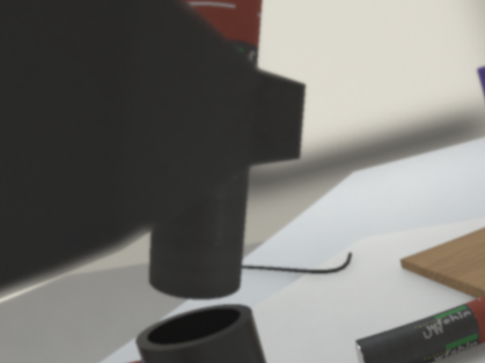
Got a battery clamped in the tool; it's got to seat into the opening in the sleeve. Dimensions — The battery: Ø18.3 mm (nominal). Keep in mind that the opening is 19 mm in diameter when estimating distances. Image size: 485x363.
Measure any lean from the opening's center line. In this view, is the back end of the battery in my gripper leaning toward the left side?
No
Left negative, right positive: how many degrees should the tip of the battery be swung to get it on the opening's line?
17°
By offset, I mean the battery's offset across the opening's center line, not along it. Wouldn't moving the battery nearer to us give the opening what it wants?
Yes
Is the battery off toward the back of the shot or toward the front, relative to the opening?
Toward the back
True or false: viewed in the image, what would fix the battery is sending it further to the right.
False
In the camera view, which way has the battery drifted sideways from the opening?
To the right
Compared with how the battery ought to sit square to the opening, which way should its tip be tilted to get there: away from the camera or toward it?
Toward it
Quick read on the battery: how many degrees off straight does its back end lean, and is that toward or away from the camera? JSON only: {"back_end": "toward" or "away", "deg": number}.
{"back_end": "toward", "deg": 10}
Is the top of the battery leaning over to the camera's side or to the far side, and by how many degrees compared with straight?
To the camera's side, 10 degrees.
